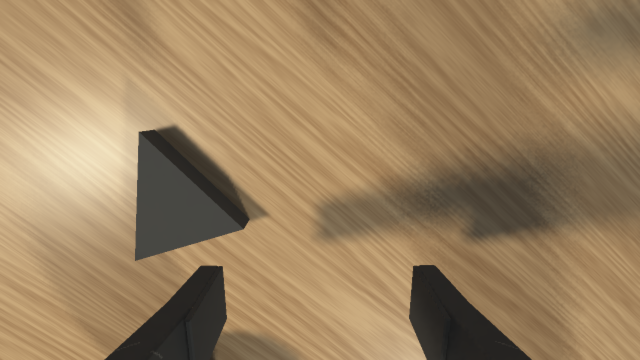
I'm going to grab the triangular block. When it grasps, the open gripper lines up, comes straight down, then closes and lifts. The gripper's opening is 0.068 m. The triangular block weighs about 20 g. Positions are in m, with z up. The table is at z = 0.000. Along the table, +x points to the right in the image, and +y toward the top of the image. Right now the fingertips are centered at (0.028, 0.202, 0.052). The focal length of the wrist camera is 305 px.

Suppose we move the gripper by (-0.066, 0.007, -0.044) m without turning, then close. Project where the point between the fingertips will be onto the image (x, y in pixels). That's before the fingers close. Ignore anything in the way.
(186, 228)

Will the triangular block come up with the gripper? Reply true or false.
true
